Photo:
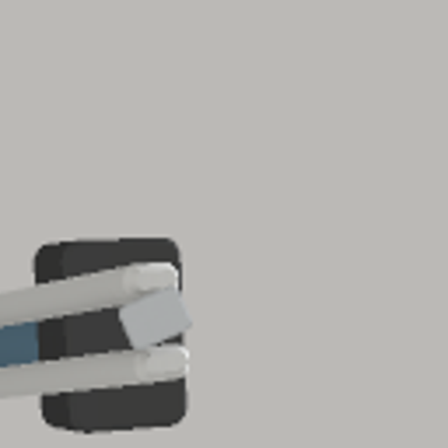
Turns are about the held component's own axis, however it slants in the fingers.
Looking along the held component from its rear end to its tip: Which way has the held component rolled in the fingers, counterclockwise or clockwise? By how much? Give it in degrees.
16 degrees clockwise
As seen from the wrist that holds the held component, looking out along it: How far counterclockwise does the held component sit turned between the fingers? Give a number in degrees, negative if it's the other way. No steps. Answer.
-16
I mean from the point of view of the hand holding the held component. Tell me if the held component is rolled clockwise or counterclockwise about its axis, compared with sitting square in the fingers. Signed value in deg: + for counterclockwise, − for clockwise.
-16
